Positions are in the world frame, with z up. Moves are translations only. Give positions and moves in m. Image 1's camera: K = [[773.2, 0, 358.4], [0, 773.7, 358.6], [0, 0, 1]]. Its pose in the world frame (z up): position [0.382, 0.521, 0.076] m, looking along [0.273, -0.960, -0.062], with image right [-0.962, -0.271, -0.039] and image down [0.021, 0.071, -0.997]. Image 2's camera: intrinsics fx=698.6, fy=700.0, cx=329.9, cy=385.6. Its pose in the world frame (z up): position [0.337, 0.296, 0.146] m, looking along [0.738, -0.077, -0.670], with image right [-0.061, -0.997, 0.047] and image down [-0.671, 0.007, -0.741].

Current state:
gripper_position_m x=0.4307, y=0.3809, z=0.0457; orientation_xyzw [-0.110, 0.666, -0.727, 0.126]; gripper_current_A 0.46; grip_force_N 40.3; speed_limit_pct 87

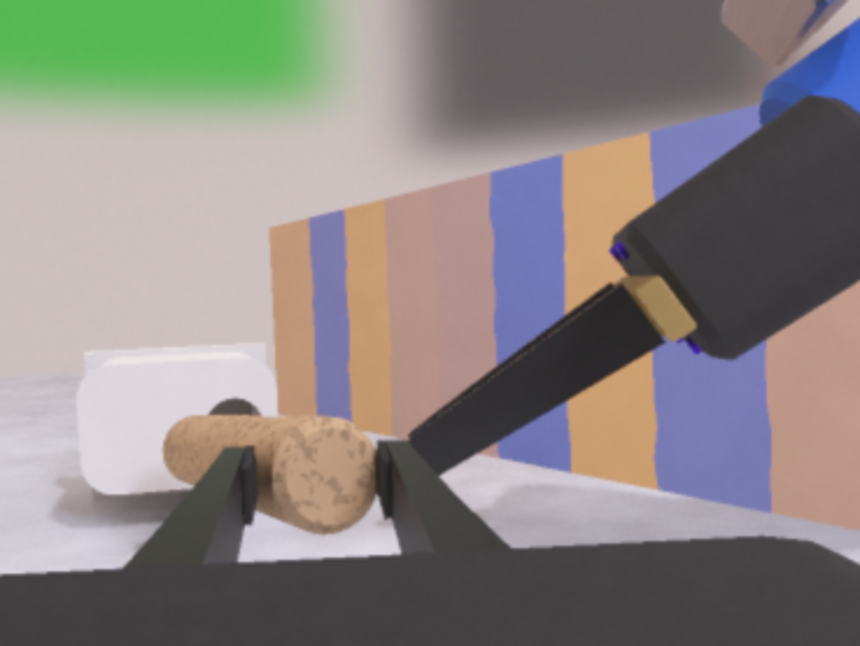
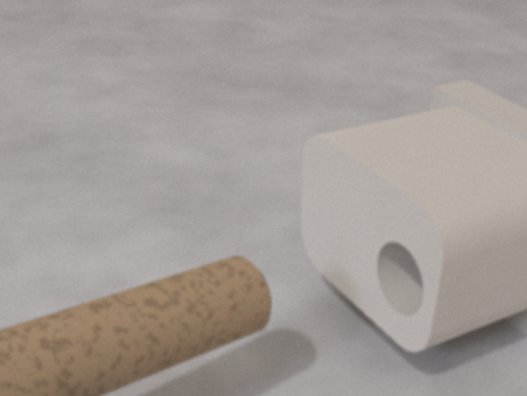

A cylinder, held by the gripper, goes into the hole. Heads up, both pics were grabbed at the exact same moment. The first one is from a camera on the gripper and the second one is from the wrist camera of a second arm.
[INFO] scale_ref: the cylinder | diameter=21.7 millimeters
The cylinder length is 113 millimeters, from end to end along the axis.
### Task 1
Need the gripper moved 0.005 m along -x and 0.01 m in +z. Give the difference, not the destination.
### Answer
x=-0.0050, y=0.0000, z=0.0100
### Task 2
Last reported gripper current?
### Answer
0.46 A
